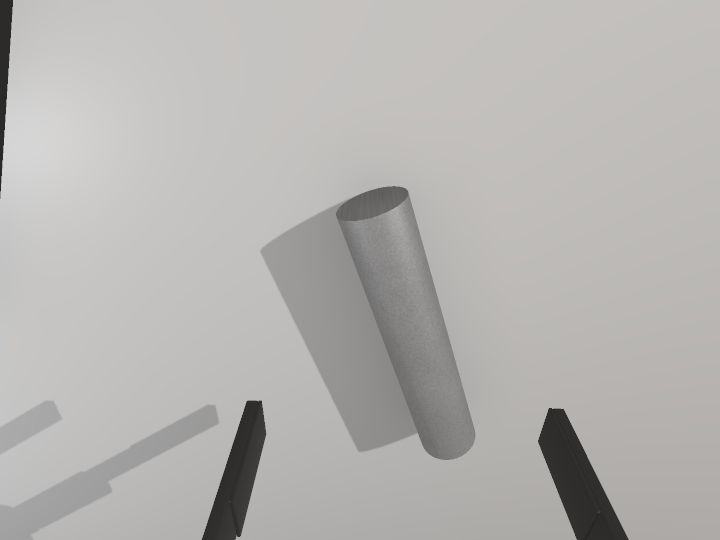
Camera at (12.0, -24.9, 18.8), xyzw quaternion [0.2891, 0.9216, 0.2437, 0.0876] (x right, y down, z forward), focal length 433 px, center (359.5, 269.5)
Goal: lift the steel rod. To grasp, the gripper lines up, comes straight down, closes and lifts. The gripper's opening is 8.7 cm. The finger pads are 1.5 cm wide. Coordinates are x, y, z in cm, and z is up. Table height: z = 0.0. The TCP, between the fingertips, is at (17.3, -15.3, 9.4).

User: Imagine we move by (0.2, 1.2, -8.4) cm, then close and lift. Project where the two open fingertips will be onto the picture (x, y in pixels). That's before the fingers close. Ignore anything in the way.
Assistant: (314, 298) and (490, 302)

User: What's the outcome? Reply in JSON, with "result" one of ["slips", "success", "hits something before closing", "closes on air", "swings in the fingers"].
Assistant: {"result": "swings in the fingers"}

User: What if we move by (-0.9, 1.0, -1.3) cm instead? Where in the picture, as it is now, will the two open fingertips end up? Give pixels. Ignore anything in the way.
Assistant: (311, 394) and (567, 400)

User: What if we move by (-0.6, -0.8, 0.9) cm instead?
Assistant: (254, 418) and (562, 426)

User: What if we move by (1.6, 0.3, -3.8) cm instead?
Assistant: (258, 361) and (474, 367)
